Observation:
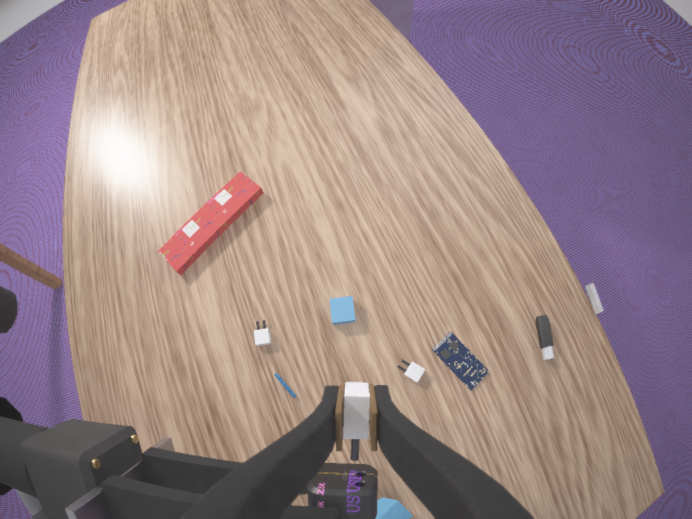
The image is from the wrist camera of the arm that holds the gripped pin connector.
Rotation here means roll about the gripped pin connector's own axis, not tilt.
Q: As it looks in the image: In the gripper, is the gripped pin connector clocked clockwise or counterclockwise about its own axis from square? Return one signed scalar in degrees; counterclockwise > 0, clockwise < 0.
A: 0.0
